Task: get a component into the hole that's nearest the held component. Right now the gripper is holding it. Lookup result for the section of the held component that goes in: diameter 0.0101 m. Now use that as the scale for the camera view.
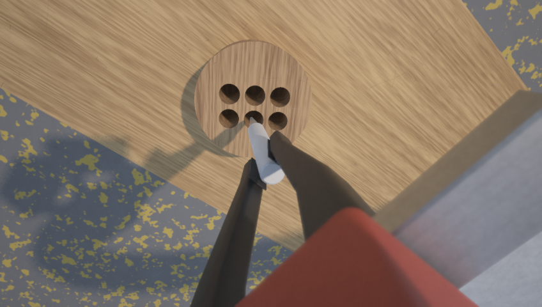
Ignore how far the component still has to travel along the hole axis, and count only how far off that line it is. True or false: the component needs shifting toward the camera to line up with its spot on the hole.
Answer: False

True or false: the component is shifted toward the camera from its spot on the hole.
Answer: True

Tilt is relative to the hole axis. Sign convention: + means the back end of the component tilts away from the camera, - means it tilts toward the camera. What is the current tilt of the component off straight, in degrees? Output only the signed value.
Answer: -3.8

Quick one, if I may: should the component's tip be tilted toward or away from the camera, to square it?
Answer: Toward

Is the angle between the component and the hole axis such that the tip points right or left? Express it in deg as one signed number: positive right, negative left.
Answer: -3.7

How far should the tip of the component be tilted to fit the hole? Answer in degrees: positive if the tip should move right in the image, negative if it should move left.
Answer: +3.7°

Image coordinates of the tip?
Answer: (251,118)

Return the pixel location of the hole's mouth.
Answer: (253,120)

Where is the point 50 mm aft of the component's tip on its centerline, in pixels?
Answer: (257,134)

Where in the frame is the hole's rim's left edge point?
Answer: (243,121)

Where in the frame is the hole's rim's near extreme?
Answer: (252,110)

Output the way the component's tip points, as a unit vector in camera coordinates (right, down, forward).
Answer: [-0.15, -0.35, 0.92]

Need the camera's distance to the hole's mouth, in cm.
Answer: 24.7 cm

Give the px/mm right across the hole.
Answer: 1.1

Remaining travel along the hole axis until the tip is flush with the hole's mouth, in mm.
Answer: Hard to tell from this far: about 0 to 17 mm. A closer look would help.

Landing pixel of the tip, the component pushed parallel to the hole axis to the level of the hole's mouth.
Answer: (251,116)

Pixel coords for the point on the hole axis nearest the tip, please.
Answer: (253,121)

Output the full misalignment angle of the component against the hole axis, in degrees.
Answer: 5.4°
